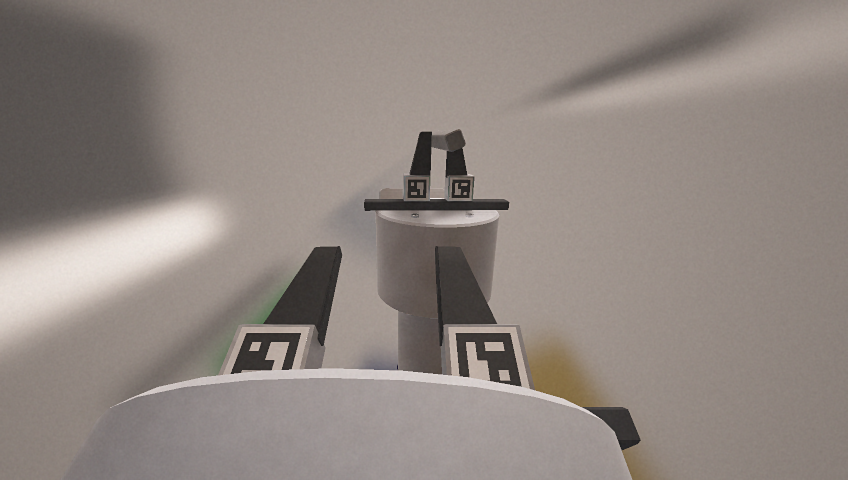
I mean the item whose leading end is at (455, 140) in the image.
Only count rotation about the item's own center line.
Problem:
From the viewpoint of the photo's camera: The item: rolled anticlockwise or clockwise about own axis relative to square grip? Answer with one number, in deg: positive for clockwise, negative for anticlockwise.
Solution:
-23.2

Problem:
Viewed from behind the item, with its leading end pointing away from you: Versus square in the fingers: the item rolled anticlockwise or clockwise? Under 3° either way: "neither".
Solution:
clockwise

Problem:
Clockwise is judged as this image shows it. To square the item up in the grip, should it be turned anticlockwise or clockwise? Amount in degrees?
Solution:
clockwise, 23.2°

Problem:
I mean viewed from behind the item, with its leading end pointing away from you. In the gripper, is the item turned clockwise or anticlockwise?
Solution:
clockwise
